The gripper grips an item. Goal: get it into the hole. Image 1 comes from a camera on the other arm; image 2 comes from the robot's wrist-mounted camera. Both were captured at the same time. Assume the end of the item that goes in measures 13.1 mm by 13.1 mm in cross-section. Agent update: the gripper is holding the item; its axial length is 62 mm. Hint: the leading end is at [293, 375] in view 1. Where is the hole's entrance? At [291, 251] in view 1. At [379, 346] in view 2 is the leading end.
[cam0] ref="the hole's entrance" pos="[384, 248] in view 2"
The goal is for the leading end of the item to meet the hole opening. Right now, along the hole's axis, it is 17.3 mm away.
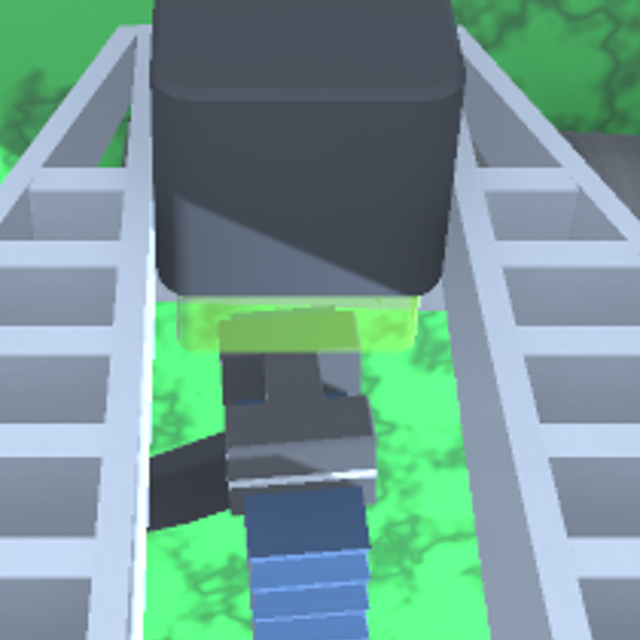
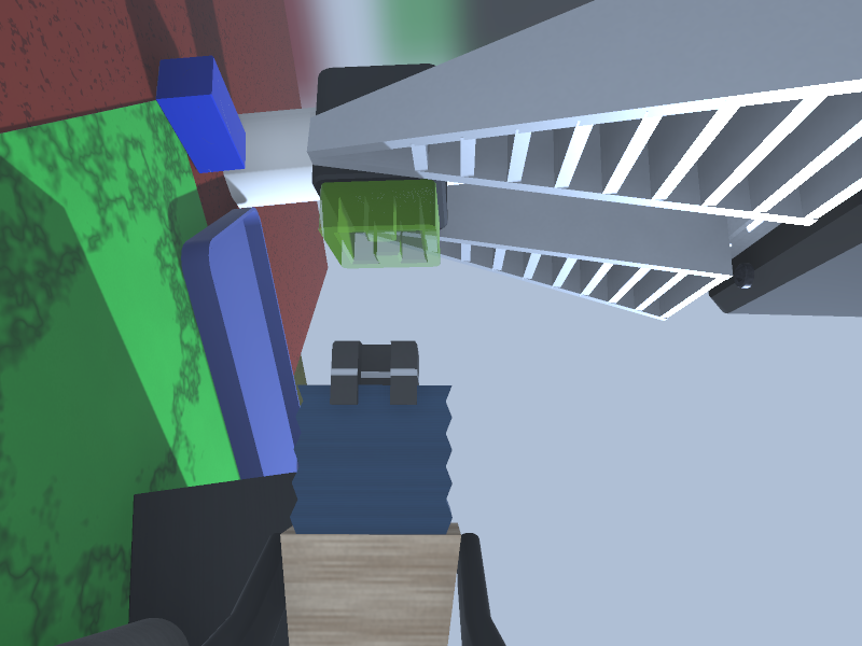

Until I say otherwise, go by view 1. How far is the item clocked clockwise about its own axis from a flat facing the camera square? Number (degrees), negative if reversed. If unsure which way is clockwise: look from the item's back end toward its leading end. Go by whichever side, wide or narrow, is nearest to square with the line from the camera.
+5
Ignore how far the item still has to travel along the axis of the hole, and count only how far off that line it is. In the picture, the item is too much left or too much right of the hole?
Too much right
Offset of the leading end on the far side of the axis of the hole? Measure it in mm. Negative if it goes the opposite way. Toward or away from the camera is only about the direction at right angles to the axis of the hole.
+1
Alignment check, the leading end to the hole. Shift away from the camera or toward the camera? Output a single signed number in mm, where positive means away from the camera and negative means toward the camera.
-1
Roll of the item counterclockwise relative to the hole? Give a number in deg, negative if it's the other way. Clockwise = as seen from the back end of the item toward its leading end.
-3
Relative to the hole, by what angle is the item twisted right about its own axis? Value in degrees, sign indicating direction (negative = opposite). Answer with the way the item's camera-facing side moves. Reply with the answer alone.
+3
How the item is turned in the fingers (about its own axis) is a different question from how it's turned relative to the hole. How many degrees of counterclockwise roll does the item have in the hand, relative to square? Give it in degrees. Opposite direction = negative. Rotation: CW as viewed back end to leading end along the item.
0
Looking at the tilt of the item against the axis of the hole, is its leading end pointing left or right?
Left
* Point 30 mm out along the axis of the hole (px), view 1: [282, 467]
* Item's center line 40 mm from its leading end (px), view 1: [300, 614]
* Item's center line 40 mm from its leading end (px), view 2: [372, 607]
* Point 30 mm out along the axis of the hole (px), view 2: [380, 424]
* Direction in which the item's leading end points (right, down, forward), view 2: [0.00, -0.98, 0.20]
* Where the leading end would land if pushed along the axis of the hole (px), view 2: [381, 250]
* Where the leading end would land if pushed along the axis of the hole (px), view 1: [299, 245]
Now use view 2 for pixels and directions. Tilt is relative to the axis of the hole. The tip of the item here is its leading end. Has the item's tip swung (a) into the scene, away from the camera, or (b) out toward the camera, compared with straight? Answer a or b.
b
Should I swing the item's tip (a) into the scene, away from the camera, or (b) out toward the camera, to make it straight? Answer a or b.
a
